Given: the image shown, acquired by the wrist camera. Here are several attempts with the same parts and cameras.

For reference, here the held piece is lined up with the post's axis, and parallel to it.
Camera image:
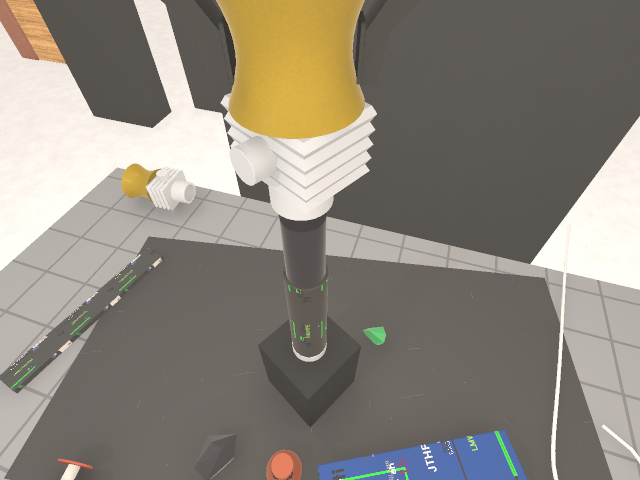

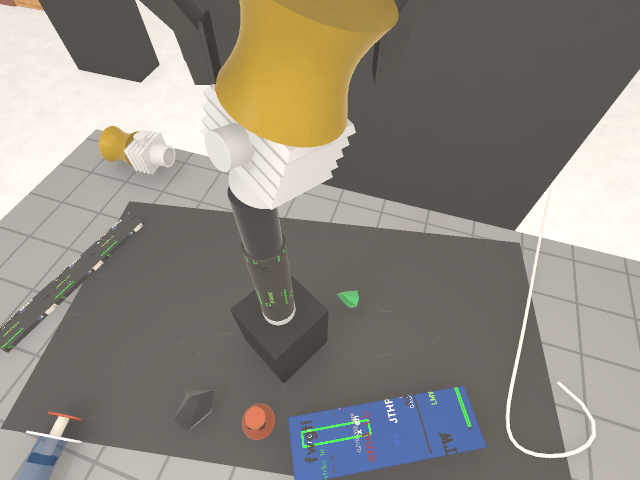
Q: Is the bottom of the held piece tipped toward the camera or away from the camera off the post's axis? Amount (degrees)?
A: 5 degrees away
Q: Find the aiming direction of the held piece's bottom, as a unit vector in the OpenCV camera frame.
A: [-0.32, 0.53, 0.79]

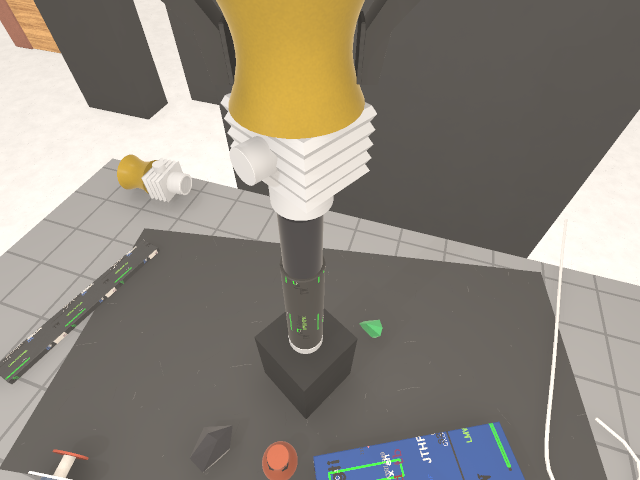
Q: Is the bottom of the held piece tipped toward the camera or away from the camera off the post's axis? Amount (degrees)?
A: 1 degree toward
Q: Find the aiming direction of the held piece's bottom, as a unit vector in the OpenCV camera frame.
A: [0.00, 0.65, 0.76]

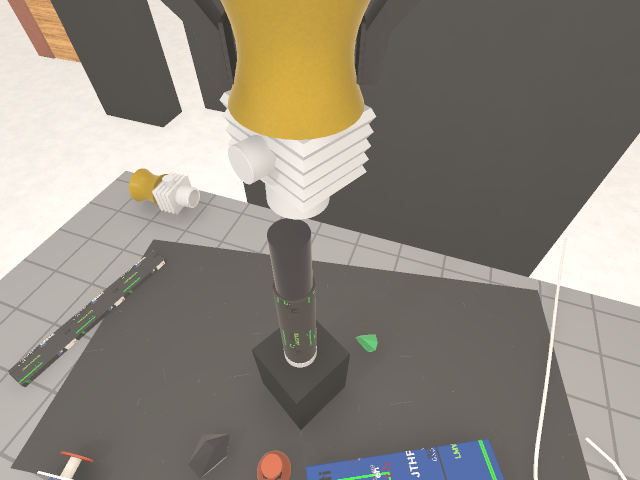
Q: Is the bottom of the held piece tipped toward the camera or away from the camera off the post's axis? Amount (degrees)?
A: 1 degree away
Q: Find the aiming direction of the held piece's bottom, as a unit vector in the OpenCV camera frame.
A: [-0.04, 0.64, 0.77]

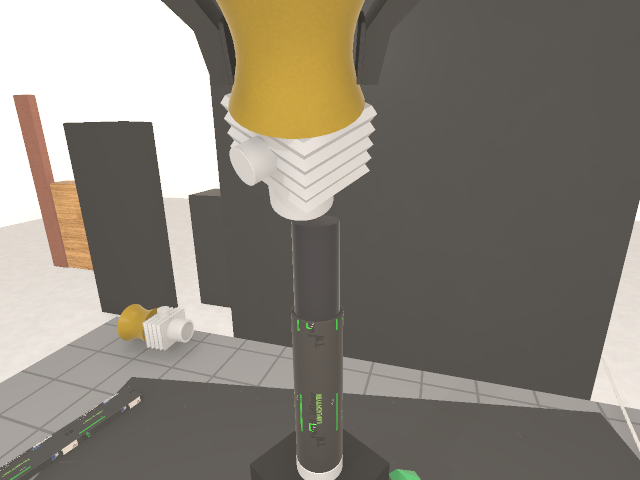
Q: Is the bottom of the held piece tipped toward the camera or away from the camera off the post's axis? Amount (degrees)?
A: 32 degrees away
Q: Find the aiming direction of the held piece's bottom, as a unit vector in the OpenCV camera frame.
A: [0.00, 0.65, 0.76]

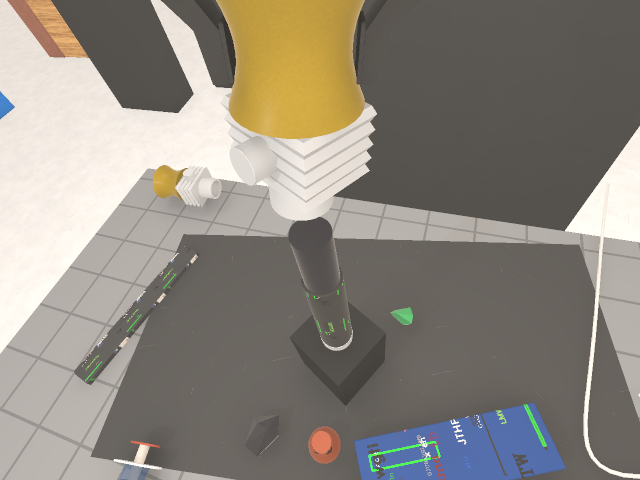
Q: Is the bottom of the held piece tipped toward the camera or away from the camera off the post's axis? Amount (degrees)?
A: 4 degrees toward
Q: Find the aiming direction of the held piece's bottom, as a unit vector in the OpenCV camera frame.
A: [0.00, 0.65, 0.76]

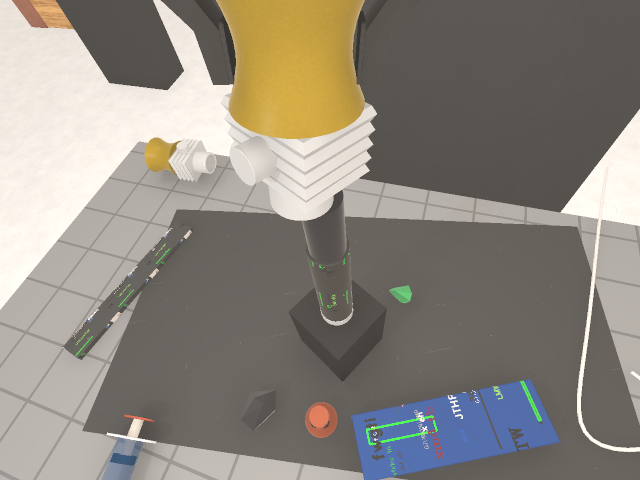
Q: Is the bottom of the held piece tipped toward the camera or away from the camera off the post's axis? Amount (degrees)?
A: 7 degrees toward
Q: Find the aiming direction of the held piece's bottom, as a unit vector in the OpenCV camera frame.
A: [0.00, 0.65, 0.76]

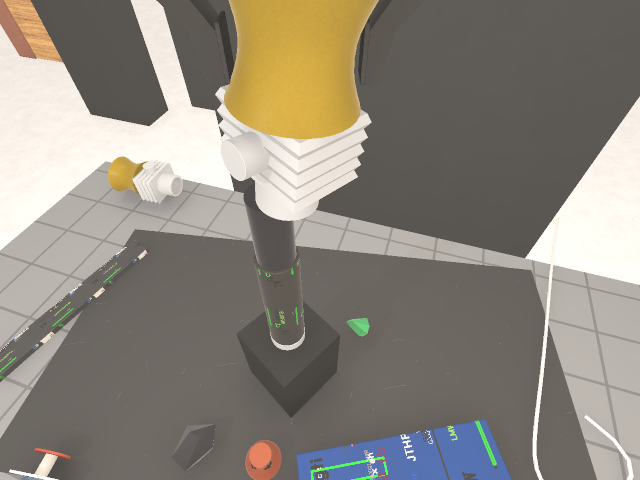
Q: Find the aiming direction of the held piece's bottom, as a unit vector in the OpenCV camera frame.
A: [-0.12, 0.66, 0.75]
